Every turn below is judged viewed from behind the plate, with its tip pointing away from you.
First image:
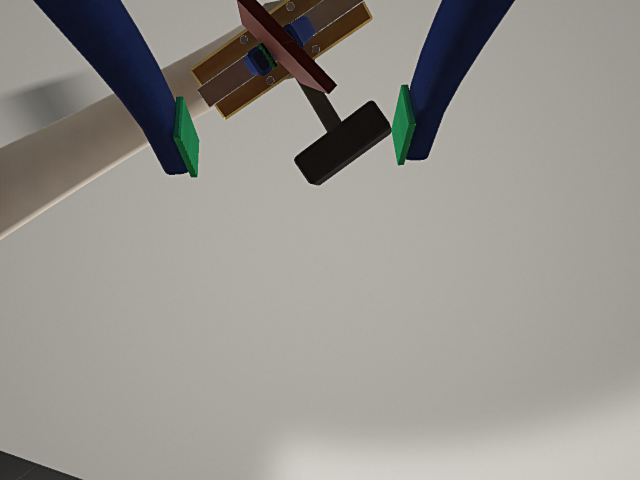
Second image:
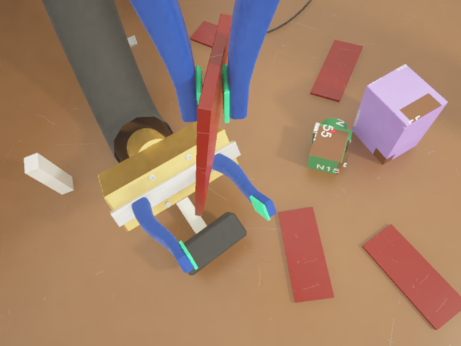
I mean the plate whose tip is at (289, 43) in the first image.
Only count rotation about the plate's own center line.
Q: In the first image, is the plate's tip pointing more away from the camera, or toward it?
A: Toward
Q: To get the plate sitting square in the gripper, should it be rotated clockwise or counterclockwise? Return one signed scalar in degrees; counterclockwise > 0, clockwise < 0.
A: 13
